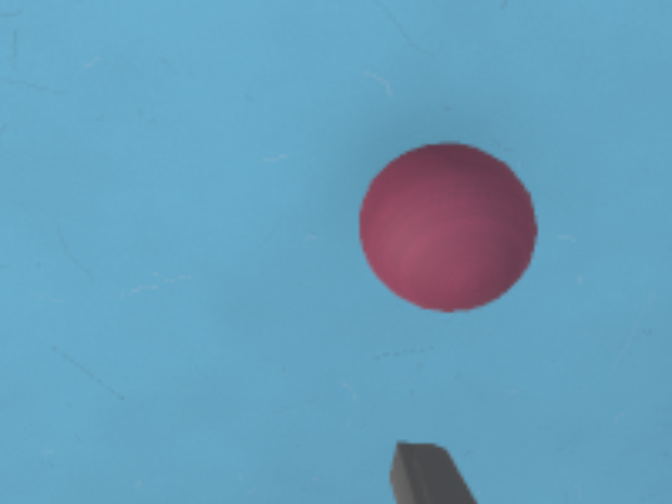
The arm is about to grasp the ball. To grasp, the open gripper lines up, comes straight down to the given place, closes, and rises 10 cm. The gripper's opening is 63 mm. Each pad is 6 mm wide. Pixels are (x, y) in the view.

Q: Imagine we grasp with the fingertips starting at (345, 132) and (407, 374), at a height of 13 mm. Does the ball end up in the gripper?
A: No.
